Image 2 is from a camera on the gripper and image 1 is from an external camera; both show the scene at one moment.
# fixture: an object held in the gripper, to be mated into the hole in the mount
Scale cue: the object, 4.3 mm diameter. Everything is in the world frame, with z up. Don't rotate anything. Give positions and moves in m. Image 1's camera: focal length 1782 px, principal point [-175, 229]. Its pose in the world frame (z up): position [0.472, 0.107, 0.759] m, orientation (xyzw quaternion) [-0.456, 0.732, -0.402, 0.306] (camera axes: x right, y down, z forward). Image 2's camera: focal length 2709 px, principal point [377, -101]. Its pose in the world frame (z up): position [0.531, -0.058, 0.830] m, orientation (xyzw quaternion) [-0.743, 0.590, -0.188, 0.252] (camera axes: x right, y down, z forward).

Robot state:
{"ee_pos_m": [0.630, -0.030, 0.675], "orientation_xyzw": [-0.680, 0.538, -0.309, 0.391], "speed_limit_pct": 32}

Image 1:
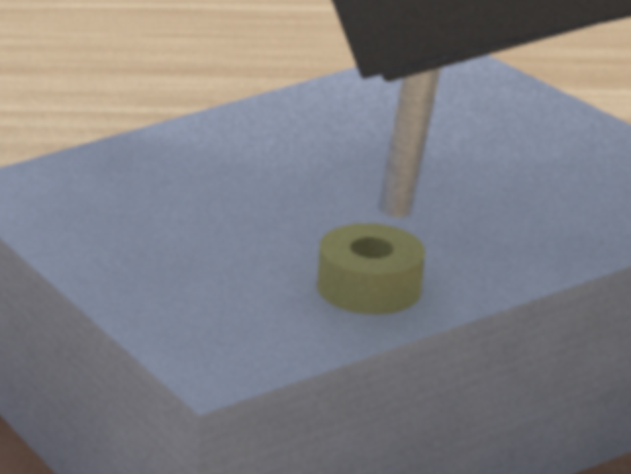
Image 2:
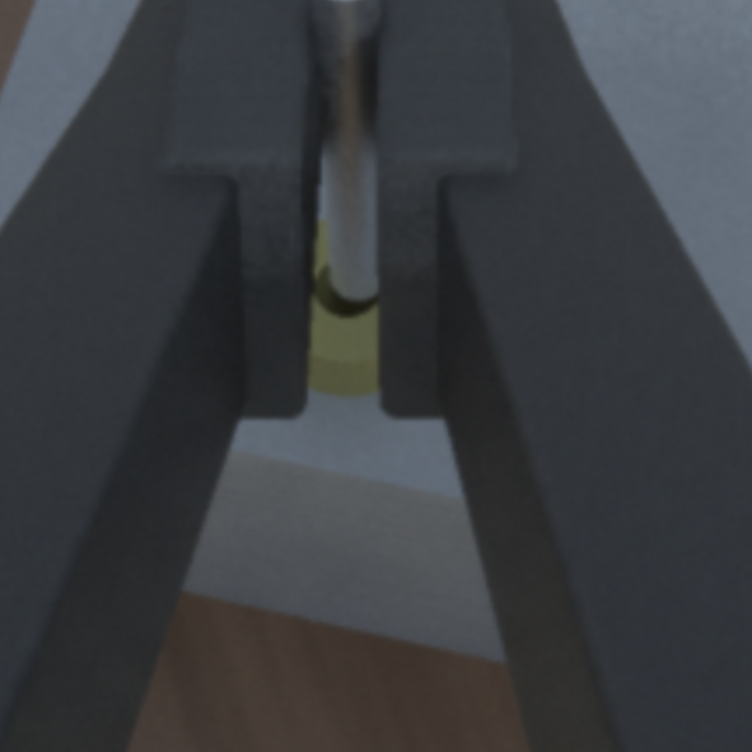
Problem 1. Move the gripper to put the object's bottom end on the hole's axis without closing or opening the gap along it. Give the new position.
[0.632, -0.029, 0.675]
